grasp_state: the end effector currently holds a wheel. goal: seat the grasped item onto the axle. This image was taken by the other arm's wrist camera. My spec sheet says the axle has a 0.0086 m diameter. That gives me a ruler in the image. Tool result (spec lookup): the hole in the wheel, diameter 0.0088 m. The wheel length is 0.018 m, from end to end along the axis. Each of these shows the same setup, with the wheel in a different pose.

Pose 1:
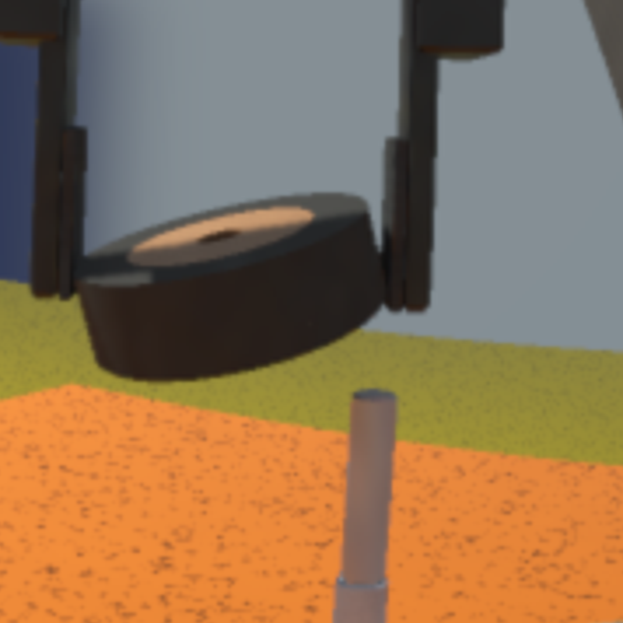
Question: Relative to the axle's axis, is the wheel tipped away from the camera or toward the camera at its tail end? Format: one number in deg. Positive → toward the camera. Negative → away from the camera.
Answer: 8

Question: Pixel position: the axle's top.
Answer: (374, 393)

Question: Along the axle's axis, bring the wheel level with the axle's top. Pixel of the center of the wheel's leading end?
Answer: (239, 379)

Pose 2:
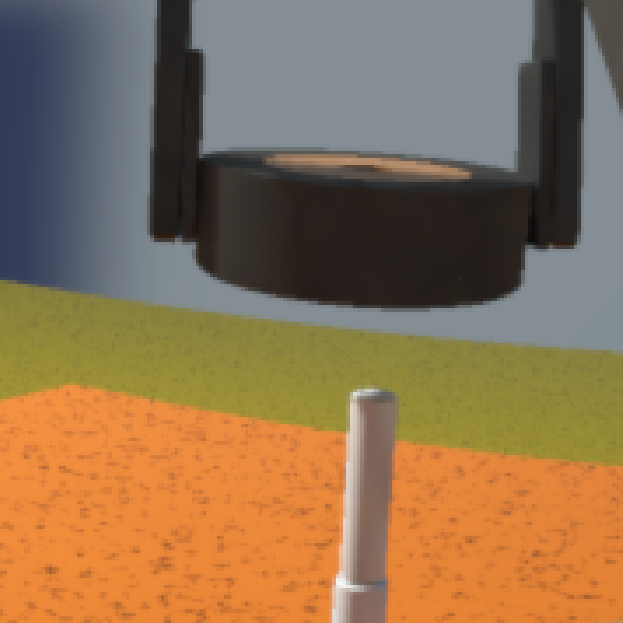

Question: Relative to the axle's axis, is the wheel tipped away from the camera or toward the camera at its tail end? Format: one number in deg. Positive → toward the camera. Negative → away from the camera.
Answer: 4

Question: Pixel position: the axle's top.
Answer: (374, 393)

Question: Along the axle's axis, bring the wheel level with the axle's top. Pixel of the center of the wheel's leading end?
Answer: (351, 407)
